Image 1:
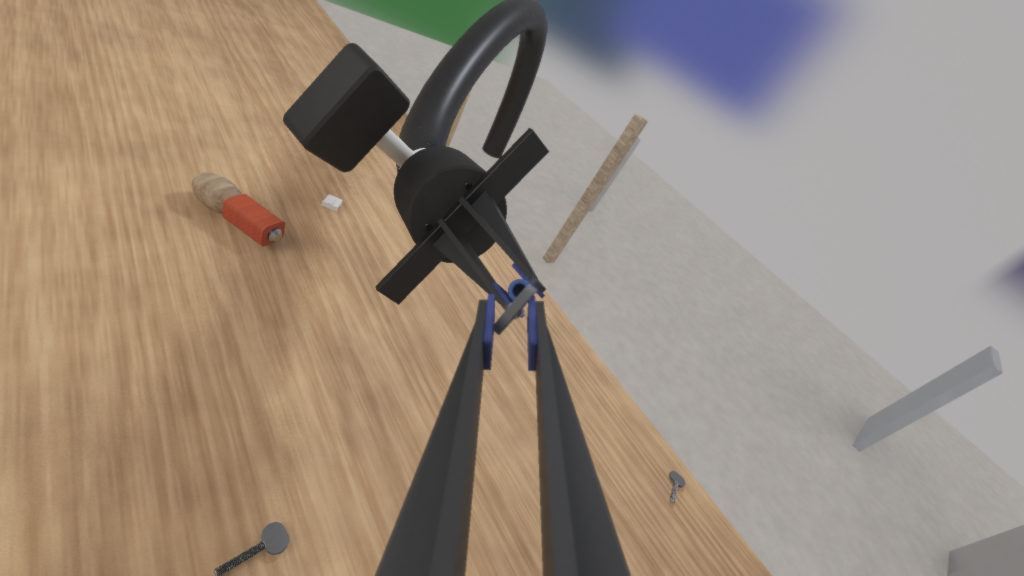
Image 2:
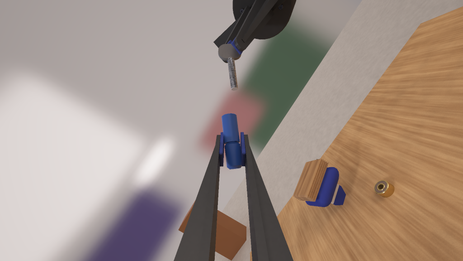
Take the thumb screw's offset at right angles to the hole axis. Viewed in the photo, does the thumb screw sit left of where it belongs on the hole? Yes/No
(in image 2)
No
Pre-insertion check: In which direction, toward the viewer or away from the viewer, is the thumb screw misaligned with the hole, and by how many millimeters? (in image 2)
Away from the viewer, 6.0 mm
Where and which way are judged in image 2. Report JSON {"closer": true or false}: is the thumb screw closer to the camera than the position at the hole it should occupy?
{"closer": false}
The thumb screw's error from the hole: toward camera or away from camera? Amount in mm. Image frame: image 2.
Away from camera, 6.0 mm.
